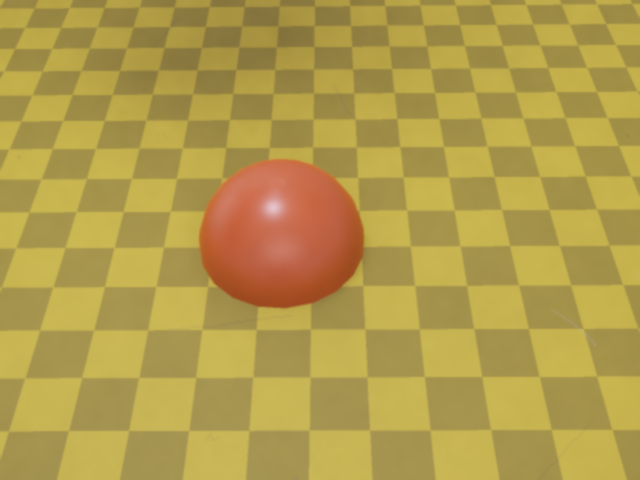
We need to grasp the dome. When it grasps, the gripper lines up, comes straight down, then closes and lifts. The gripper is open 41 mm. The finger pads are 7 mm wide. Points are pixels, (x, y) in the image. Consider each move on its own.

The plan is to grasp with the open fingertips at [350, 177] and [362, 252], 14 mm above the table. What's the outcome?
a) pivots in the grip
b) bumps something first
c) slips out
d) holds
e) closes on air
c

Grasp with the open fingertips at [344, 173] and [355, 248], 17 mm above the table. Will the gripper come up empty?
Yes.
